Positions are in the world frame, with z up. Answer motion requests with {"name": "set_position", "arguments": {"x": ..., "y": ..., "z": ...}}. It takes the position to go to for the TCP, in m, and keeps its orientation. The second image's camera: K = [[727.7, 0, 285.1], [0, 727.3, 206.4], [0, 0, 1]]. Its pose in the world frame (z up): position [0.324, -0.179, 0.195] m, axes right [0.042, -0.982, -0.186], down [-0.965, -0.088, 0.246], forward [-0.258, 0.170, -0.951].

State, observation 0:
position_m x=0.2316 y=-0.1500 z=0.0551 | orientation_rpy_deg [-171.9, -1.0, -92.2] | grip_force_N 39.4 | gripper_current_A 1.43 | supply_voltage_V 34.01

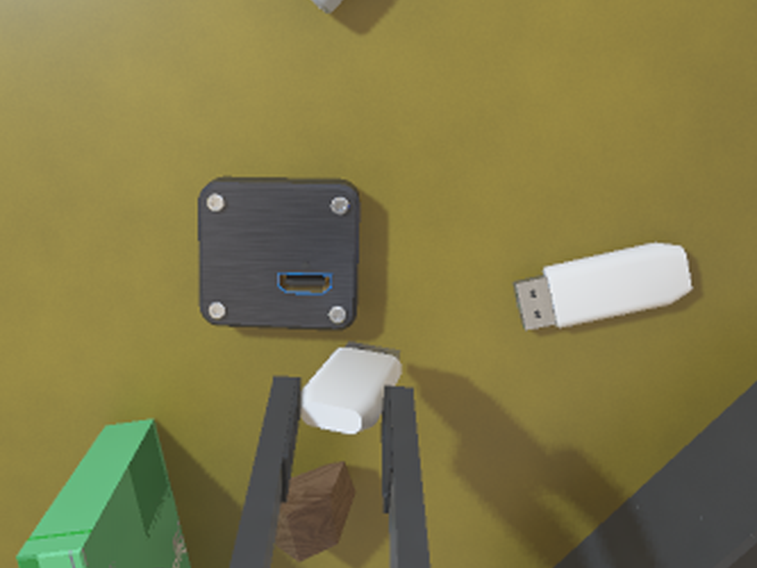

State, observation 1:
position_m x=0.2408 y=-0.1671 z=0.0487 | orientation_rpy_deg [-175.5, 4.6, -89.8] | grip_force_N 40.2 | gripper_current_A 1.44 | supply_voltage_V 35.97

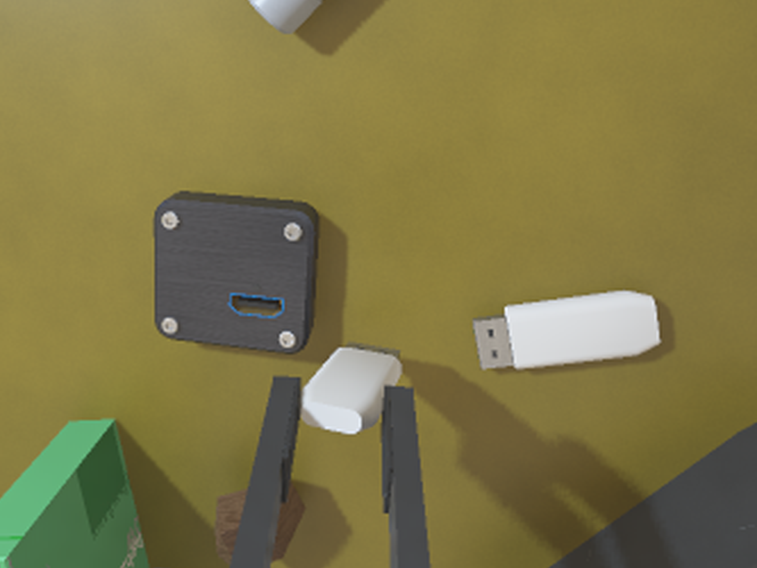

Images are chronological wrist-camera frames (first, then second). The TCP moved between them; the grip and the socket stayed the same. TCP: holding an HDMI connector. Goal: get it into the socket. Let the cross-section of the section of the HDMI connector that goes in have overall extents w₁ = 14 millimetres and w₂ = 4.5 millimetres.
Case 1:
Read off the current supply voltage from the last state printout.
35.97 V

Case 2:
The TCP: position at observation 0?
x=0.2316 y=-0.1500 z=0.0551

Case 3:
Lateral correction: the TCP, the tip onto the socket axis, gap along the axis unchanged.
{"name": "set_position", "arguments": {"x": 0.2491, "y": -0.1337, "z": 0.0487}}
